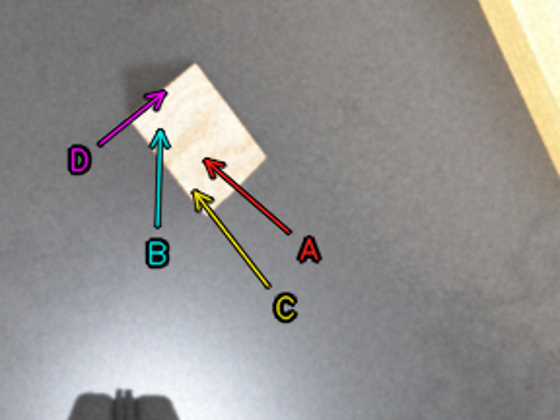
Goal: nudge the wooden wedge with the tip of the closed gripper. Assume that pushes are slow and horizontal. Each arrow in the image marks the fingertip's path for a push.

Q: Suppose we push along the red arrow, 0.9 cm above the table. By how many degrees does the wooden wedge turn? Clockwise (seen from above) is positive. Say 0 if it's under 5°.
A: 0
